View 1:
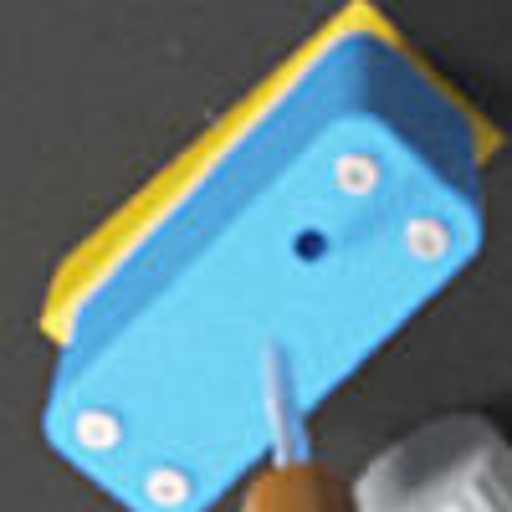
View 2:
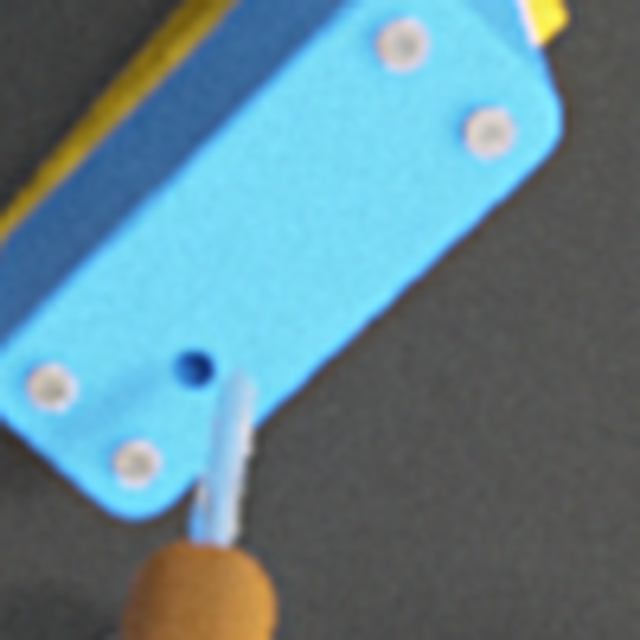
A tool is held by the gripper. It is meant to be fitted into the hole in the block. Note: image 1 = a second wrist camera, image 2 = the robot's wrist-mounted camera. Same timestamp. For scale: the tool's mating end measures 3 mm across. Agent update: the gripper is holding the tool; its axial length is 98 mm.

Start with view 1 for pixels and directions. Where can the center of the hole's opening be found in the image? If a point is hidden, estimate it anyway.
(310, 246)
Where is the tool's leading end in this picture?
(274, 338)
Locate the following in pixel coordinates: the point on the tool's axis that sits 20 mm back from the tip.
(287, 423)
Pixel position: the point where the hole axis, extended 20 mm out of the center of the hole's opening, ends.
(306, 328)
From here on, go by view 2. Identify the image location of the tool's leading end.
(240, 367)
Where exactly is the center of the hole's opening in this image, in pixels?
(193, 369)
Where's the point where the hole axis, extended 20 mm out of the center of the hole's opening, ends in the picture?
(196, 474)
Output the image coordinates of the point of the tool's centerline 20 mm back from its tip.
(220, 483)
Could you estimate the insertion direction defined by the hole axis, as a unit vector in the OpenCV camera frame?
[-0.01, -0.58, 0.81]
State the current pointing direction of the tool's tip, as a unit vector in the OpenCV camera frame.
[0.09, -0.60, 0.79]
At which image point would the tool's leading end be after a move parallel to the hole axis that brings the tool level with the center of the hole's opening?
(237, 311)
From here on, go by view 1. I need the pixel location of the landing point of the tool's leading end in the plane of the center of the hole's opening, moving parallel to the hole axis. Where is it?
(277, 292)
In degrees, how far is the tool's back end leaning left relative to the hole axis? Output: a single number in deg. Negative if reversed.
-6
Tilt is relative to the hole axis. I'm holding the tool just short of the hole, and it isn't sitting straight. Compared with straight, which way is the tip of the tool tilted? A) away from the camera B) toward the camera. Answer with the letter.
A
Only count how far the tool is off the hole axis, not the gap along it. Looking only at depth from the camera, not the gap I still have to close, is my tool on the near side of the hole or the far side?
It's on the far side.
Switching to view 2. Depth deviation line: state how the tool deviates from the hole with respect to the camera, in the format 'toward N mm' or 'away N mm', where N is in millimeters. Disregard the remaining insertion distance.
toward 5 mm
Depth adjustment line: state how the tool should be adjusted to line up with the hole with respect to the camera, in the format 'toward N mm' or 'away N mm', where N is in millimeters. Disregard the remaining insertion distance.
away 5 mm
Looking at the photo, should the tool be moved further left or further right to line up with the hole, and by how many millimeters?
Further left, 4 mm
